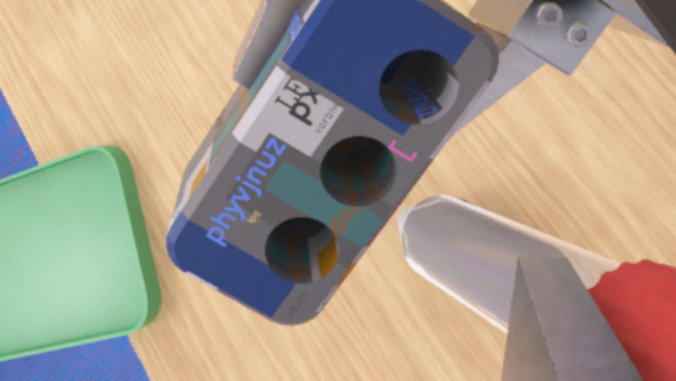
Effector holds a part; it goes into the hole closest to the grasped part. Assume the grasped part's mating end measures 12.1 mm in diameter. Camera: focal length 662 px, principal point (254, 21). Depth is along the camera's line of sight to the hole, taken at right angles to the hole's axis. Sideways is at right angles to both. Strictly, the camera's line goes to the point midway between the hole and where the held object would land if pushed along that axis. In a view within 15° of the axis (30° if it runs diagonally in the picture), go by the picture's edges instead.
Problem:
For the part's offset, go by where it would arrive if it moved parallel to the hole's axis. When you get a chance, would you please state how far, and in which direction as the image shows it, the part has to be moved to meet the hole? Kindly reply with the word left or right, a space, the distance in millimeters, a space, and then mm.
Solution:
left 5 mm

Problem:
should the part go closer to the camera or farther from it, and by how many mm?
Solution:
farther from the camera, 4 mm

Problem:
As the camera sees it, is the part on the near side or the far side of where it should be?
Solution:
the near side

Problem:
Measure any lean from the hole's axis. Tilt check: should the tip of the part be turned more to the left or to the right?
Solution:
right

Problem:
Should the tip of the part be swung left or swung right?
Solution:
It should be swung right.

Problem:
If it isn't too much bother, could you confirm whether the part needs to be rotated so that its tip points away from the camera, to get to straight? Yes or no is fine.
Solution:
No
